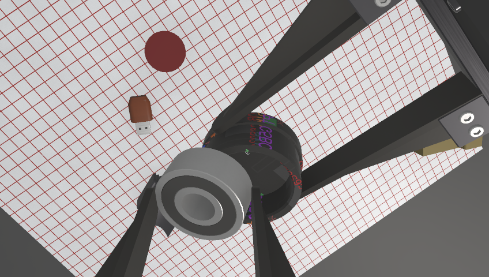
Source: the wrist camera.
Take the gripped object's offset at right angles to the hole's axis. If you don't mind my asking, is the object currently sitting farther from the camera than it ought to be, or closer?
closer

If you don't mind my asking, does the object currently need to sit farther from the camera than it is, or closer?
farther

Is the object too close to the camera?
Yes.

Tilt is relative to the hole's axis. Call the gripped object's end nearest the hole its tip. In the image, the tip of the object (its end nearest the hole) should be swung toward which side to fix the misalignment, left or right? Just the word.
left

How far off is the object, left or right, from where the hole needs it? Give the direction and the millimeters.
16.7 mm left
